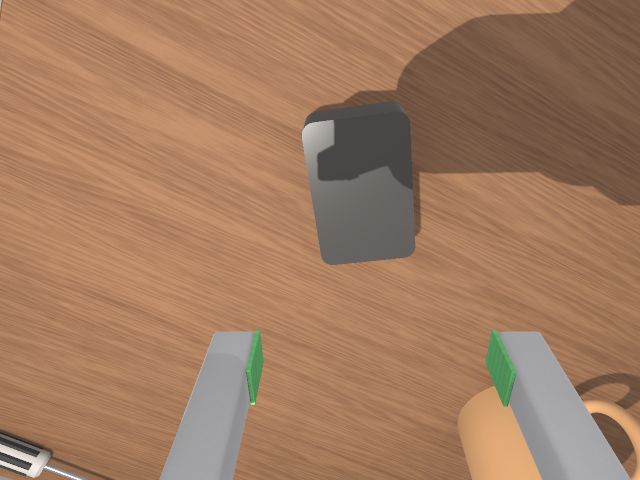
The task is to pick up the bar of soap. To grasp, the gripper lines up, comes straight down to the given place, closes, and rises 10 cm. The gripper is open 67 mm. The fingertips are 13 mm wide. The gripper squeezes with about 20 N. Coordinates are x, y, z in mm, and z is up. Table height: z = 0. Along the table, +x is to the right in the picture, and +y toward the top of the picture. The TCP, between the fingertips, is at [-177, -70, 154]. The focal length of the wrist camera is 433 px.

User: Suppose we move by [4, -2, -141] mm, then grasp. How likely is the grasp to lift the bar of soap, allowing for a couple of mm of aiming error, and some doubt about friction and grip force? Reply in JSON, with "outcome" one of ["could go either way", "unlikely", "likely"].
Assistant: {"outcome": "likely"}

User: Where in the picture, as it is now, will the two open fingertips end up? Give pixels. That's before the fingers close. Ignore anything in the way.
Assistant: [305, 182] and [420, 180]

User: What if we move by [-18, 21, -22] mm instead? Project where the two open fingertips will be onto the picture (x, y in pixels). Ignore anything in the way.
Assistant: [211, 247] and [420, 246]

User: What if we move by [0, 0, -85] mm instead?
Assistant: [289, 221] and [432, 220]

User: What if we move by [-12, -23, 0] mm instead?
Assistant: [229, 399] and [435, 400]

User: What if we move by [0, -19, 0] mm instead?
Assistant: [265, 390] and [477, 391]

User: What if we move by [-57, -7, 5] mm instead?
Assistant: [75, 368] and [295, 368]

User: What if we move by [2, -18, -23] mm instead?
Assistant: [281, 338] and [465, 338]

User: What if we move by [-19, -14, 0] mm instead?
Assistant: [207, 379] and [419, 380]

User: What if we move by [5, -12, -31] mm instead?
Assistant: [288, 312] and [468, 312]
